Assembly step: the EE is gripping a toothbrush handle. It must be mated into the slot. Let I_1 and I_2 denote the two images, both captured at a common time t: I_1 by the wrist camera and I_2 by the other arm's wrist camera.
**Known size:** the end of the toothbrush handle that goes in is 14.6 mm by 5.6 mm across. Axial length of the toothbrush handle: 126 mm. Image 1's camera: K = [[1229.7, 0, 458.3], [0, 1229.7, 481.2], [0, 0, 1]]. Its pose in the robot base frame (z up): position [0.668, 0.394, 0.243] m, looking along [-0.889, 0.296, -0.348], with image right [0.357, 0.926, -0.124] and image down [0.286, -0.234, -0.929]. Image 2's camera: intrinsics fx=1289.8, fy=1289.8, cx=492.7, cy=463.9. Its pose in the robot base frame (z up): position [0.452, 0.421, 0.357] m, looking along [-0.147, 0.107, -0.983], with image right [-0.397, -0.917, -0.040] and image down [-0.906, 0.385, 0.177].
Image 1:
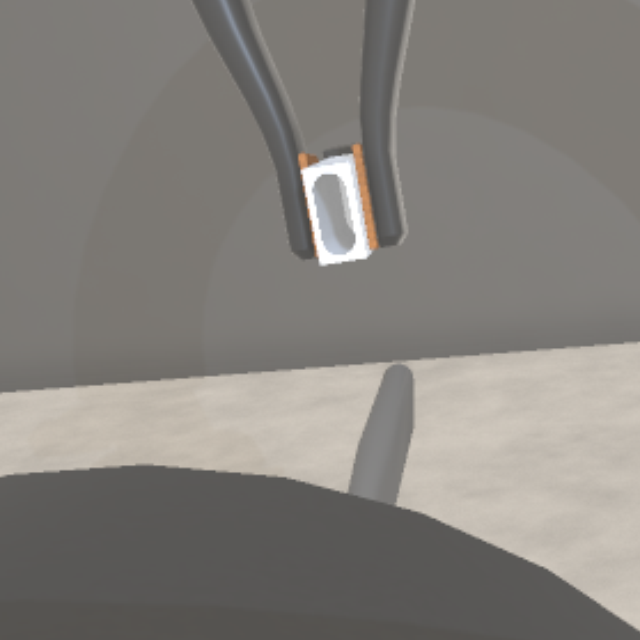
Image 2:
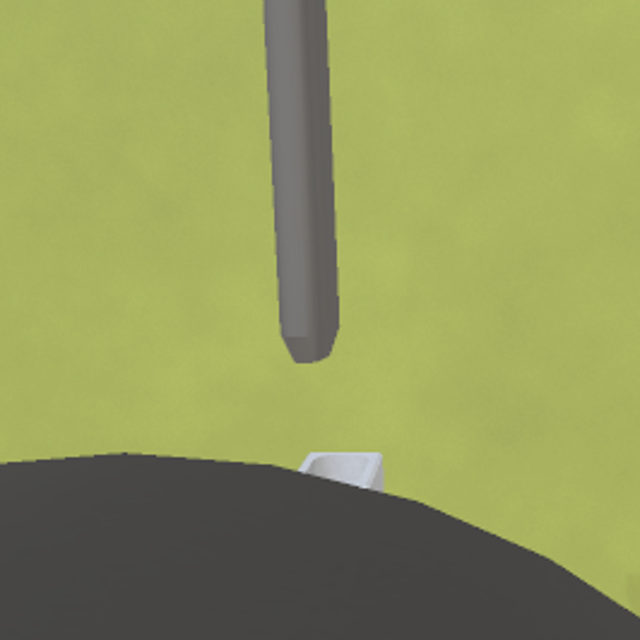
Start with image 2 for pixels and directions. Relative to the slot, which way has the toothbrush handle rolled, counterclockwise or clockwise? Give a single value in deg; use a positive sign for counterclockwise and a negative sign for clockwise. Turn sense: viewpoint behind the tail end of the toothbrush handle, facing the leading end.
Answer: -9
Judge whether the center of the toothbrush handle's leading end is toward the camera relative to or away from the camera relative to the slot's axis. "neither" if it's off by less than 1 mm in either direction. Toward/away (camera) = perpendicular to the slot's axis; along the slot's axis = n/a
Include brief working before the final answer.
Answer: Leading end at [312, 358], slot at [336, 468]
Gap along the axis ≈ 7.8 mm
Pushed straight in, it lands at [313, 413]
Its miss has a component of 54.8 px away from the camera
Scale that way ≈ 1.54 px/mm
Offset = 54.8 / 1.54 = 35.6 mm
So: away
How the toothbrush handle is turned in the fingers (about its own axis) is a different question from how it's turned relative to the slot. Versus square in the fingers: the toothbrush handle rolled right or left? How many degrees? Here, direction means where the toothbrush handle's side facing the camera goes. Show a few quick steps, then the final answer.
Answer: Across its leading end, its midline runs from [300, 358] to [323, 359]
Square in the fingers, that would run from [300, 358] to [323, 359]
So it's rolled about 0°
So: 0°
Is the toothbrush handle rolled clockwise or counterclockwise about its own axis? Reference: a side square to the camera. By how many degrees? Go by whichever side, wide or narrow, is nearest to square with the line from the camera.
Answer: 17° clockwise
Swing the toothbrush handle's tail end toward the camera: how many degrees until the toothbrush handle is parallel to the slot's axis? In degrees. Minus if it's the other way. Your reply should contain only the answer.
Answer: 1
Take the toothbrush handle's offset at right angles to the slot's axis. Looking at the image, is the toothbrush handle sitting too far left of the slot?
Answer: Yes
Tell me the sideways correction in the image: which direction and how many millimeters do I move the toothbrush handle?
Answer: Right, 2.7 mm
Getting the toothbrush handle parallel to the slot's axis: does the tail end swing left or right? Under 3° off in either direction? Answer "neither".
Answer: neither
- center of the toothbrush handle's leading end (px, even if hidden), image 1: [400, 396]
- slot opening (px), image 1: [334, 214]
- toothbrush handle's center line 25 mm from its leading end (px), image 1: [389, 432]
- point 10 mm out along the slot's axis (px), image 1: [326, 220]
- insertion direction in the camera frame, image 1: [0.05, -0.32, 0.95]
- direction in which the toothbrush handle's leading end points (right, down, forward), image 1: [0.03, -0.32, 0.95]
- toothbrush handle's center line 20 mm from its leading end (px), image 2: [305, 214]
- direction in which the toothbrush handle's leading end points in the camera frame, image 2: [0.02, 0.98, 0.21]
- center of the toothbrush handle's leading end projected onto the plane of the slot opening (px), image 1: [404, 386]
